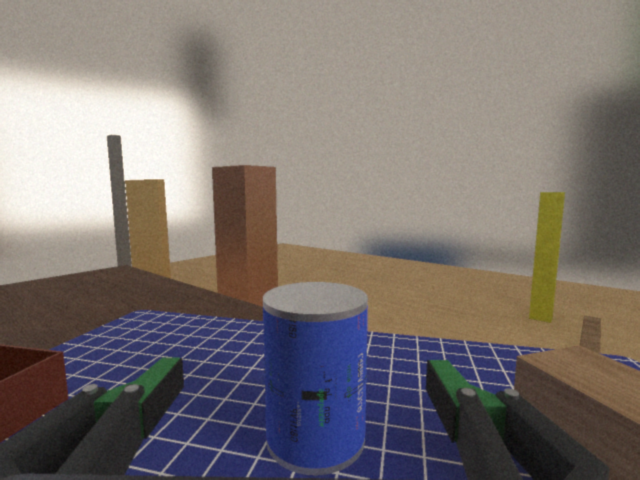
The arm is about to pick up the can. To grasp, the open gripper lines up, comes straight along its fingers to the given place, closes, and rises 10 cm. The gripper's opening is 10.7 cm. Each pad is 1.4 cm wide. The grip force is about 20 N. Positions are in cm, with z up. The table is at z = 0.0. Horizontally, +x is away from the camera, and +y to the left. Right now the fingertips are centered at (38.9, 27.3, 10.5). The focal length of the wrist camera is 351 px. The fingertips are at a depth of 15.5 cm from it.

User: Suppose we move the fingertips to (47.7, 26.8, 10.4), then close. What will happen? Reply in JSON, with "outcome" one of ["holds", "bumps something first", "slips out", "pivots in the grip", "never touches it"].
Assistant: {"outcome": "holds"}

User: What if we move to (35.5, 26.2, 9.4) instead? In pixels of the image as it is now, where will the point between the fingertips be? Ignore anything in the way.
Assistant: (331, 454)

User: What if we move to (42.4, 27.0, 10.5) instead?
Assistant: (311, 339)
